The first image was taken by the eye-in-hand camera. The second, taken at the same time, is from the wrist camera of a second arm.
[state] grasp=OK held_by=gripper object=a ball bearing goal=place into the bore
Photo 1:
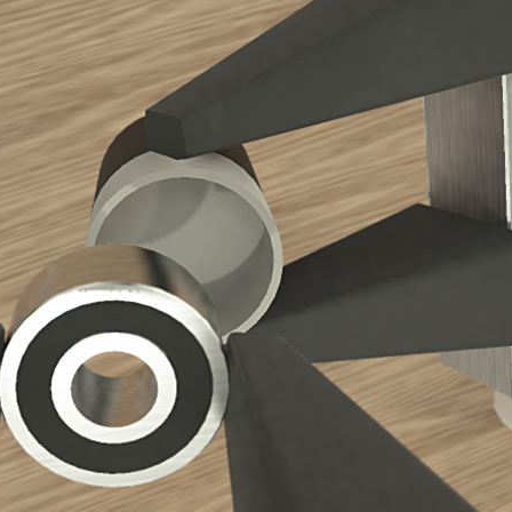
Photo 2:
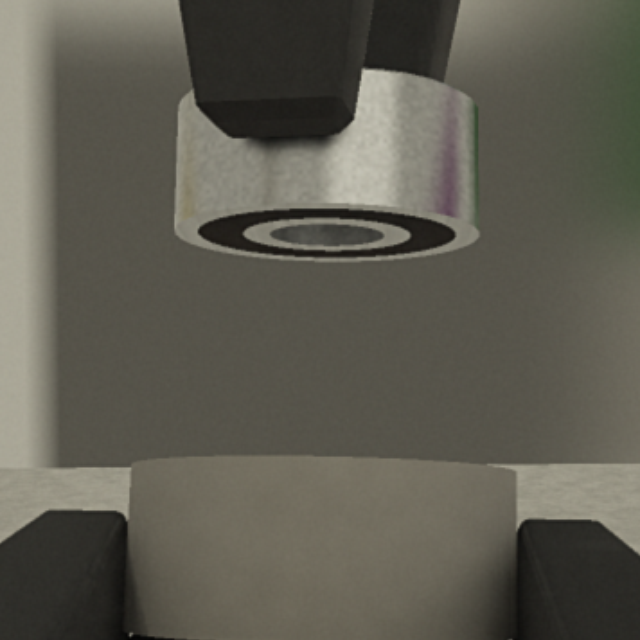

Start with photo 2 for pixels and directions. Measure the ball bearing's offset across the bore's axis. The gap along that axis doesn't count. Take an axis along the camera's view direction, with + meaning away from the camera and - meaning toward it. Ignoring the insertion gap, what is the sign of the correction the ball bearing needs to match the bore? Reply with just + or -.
-
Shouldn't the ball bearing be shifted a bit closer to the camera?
Yes
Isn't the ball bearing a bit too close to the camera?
No
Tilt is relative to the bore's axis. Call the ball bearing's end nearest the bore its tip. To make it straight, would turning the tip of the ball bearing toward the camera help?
Yes
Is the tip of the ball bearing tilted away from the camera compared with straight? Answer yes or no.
yes
